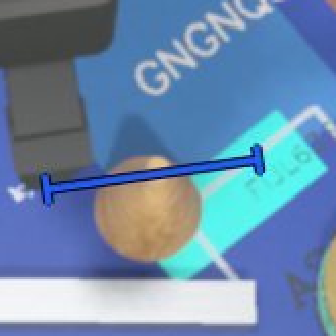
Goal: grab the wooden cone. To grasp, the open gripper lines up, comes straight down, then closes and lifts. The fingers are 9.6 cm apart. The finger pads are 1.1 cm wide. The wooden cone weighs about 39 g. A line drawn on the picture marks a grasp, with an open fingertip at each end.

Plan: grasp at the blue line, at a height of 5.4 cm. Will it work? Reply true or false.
true
